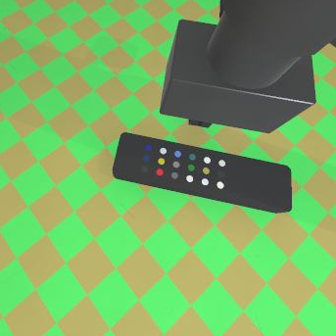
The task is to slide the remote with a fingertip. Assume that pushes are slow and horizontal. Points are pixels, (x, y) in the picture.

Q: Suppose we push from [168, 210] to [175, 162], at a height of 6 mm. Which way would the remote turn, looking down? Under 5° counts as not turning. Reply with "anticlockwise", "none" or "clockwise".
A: clockwise
